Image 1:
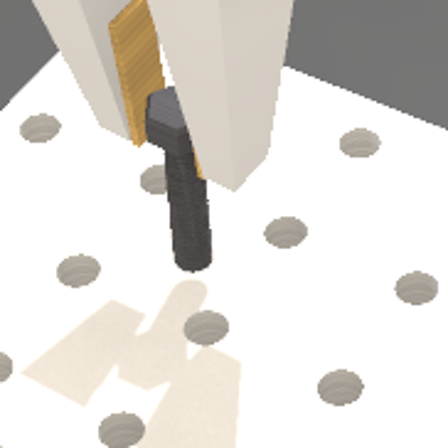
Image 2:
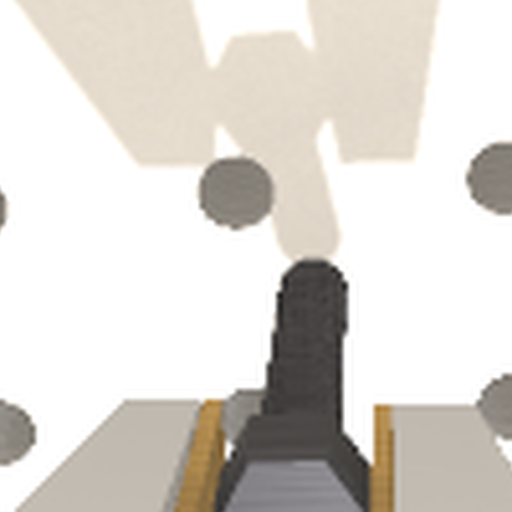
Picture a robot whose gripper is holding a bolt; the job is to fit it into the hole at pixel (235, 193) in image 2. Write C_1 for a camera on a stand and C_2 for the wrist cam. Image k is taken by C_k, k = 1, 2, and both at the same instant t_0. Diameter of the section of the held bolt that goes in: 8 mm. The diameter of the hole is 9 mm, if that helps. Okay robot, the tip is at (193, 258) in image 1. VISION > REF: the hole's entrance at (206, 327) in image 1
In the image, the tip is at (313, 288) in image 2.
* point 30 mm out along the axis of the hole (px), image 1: (191, 224)
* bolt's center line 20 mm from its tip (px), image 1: (187, 189)
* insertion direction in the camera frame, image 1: [0.02, 0.66, 0.75]
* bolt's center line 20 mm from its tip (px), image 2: (304, 381)
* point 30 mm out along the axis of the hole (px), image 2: (214, 310)
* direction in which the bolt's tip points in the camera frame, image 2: [0.05, -0.27, 0.96]
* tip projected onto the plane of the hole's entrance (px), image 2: (314, 263)
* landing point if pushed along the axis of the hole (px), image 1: (196, 281)
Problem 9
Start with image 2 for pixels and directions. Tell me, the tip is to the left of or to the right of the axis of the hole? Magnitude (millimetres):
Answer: 9.9 mm right
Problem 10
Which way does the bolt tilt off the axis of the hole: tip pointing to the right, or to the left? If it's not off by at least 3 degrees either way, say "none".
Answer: none
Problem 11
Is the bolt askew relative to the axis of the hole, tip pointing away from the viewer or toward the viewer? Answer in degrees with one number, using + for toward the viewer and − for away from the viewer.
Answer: 2
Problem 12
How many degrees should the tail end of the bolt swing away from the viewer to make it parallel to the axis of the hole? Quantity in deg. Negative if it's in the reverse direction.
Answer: -2
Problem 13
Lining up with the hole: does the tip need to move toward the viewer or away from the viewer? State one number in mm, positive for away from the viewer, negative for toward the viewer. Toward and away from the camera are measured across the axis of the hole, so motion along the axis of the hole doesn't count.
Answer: -7.7
